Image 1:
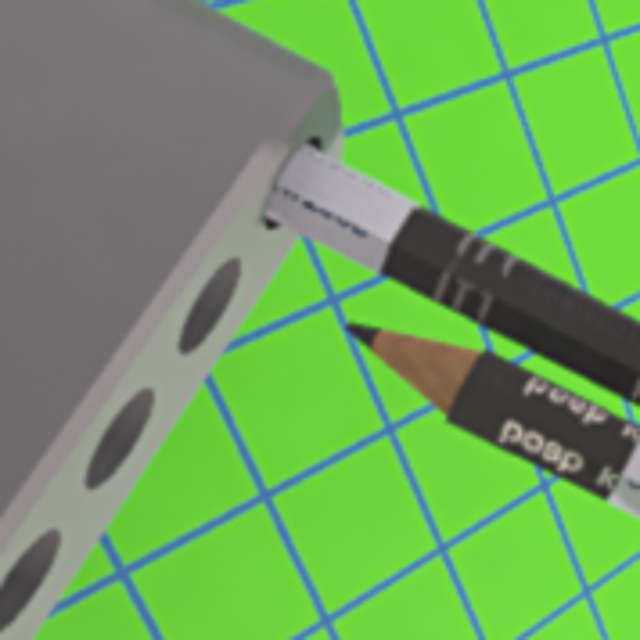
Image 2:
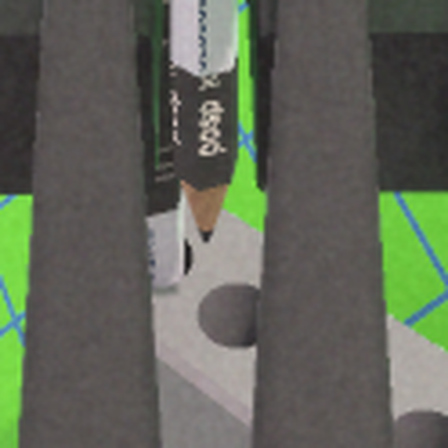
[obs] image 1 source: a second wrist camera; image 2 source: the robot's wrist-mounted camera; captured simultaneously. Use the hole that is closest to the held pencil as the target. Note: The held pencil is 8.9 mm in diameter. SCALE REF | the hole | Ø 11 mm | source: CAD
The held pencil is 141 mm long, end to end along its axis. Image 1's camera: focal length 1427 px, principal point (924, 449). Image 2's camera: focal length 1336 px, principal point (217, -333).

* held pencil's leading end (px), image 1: (347, 325)
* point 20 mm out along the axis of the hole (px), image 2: (239, 201)
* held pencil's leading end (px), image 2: (206, 241)
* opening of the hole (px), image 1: (210, 306)
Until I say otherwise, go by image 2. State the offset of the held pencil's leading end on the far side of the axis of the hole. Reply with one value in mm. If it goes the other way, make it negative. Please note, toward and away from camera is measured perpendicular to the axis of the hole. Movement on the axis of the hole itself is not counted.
0.9
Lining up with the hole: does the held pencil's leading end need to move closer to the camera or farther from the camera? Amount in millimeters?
closer, 0.9 mm
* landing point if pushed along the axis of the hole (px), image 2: (205, 309)
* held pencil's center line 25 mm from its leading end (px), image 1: (576, 439)
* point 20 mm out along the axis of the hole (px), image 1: (400, 400)
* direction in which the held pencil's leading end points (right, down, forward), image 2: [0.00, 0.93, 0.37]
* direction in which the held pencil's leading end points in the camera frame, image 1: [-0.87, -0.46, -0.19]
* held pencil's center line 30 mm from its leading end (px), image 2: (205, 59)
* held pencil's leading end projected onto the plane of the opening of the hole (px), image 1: (230, 266)
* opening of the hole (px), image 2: (237, 314)
